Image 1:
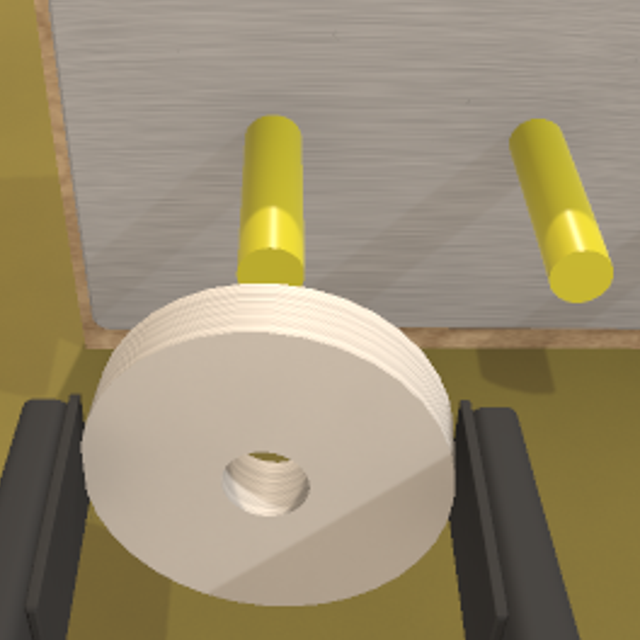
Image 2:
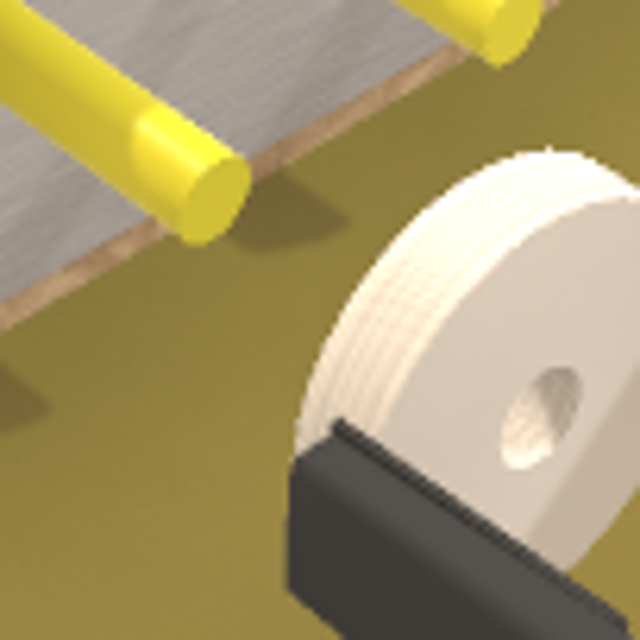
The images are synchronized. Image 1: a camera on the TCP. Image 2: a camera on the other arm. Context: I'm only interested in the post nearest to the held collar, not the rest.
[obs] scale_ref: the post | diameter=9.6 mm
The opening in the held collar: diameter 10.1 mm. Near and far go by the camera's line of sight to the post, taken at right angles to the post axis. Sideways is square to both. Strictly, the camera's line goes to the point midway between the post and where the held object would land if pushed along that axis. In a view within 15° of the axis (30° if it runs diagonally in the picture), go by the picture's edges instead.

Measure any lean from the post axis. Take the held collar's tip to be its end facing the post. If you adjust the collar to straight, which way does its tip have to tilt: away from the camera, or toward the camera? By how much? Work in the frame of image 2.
Toward the camera, 6 degrees
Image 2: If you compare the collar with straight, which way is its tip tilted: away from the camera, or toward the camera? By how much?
Away from the camera, 6 degrees
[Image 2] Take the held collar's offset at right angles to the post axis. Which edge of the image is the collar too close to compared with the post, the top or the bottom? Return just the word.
top
